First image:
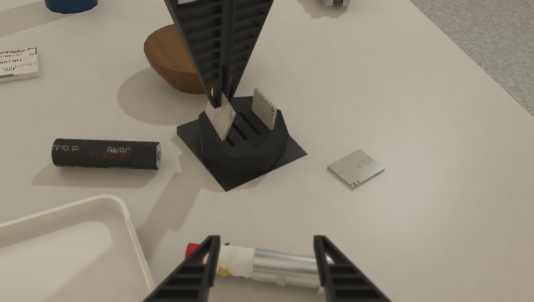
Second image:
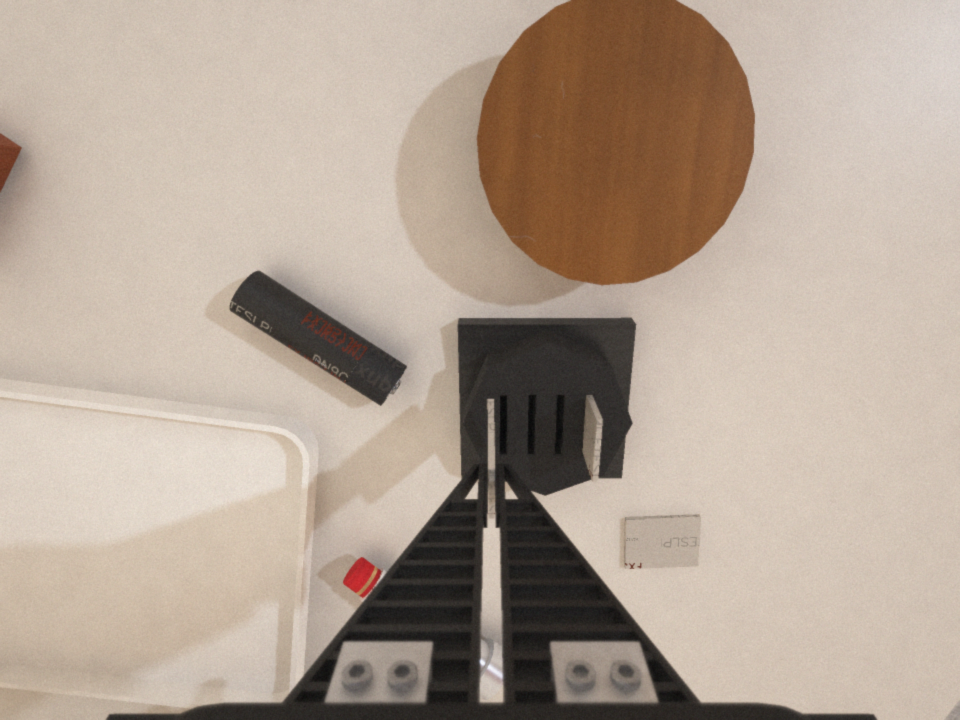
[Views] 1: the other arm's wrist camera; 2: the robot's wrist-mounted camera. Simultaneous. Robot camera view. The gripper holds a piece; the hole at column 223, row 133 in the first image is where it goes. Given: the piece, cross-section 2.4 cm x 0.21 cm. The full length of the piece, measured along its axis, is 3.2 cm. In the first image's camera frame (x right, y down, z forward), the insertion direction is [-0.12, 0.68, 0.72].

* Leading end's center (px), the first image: (214, 125)
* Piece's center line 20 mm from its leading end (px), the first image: (220, 109)
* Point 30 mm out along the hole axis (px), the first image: (225, 99)
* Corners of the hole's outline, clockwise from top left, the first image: (212, 122), (215, 121), (235, 144), (231, 146)
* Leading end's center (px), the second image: (490, 423)
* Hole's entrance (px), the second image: (503, 425)
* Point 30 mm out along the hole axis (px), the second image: (505, 468)
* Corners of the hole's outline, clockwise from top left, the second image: (499, 395), (507, 395), (506, 454), (499, 454)
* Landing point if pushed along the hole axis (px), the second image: (490, 416)
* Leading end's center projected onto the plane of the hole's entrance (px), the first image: (214, 132)

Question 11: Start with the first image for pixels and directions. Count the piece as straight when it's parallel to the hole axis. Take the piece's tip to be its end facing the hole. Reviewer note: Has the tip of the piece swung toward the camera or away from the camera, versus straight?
The tip has swung 14.3° away from the camera.

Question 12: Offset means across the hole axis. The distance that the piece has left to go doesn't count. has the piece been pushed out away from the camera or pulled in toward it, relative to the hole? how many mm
pushed out away from the camera, 0.9 mm

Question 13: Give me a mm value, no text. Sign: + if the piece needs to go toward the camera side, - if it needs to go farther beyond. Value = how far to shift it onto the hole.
0.9

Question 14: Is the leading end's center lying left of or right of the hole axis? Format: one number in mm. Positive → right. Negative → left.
-6.1

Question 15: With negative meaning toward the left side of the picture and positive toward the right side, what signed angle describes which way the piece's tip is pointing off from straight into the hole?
-9.7°

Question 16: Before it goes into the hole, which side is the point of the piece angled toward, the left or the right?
It's angled toward the left.
